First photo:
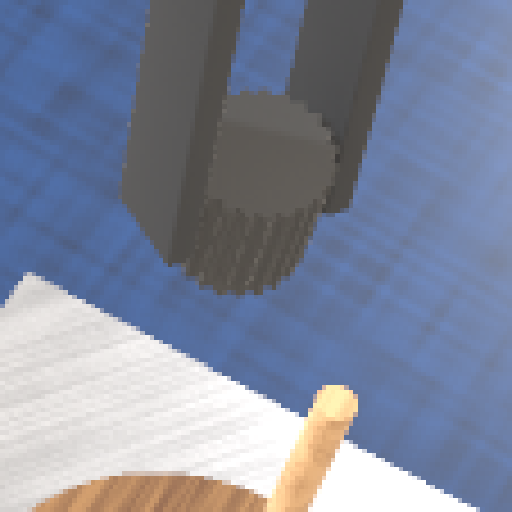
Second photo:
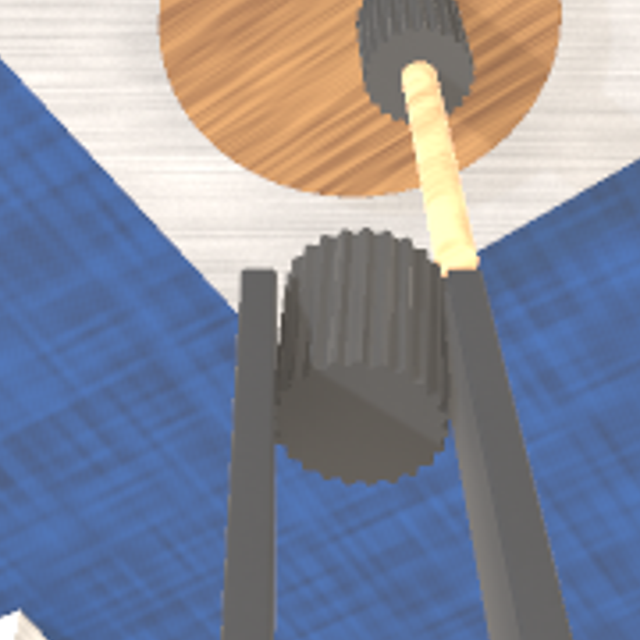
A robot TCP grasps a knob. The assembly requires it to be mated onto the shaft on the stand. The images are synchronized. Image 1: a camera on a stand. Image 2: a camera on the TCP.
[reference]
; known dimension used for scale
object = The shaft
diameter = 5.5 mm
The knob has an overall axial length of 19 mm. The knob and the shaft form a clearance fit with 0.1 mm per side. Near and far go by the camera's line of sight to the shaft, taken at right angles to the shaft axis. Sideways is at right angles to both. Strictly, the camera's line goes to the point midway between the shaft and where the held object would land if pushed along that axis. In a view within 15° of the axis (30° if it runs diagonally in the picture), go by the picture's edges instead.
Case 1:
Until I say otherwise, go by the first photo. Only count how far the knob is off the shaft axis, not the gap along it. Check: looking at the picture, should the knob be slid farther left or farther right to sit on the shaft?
Farther right

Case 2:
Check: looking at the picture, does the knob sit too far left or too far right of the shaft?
Too far left

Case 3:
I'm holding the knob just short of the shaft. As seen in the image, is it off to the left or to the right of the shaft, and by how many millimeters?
To the left, 19.9 mm

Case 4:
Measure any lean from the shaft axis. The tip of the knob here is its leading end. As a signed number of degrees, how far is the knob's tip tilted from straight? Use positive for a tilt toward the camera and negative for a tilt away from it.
-8°

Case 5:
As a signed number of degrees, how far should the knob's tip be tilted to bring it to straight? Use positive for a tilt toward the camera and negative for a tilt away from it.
+8°
